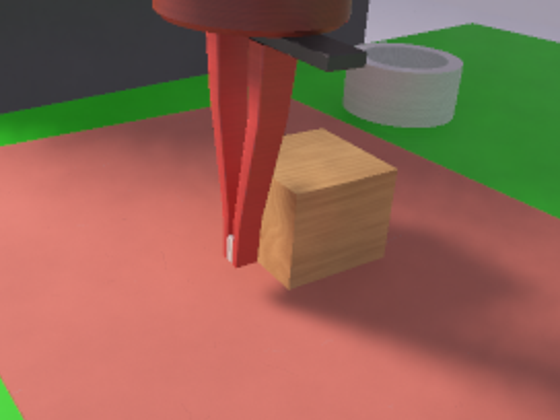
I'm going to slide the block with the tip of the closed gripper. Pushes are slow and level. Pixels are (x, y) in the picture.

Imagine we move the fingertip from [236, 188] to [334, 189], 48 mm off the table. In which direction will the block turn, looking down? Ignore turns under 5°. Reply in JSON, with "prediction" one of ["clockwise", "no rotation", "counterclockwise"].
{"prediction": "counterclockwise"}

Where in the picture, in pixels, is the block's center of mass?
[307, 202]

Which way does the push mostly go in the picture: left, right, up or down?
right
